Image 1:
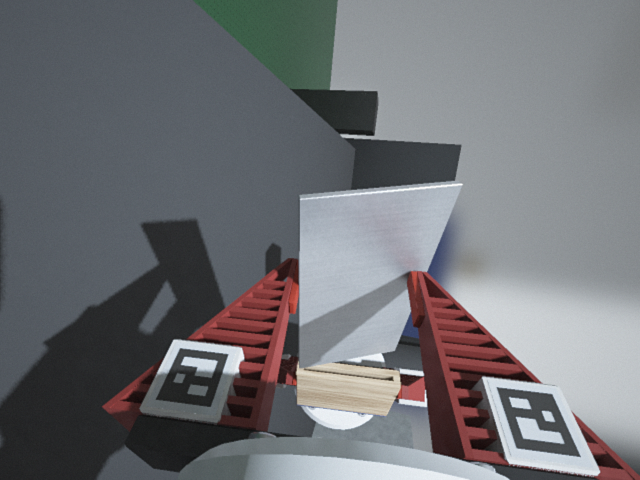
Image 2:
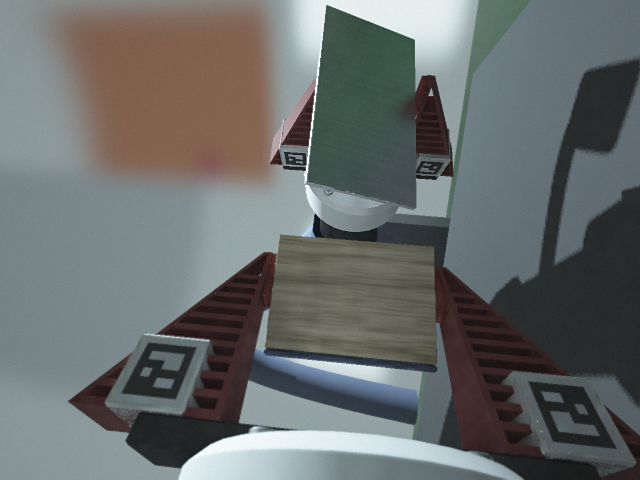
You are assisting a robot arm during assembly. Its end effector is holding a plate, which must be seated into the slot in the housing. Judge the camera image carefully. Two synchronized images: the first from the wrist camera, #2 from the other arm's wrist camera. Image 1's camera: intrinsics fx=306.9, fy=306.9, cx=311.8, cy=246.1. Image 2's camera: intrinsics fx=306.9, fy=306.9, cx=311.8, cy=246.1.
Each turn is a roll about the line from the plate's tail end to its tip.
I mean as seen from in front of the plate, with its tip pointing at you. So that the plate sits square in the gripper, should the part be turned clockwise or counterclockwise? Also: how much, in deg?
18° counterclockwise
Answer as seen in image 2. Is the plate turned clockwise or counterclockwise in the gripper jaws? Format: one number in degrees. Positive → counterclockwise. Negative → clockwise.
-18
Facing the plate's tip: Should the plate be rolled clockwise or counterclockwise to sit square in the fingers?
Counterclockwise
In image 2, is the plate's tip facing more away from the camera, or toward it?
Toward
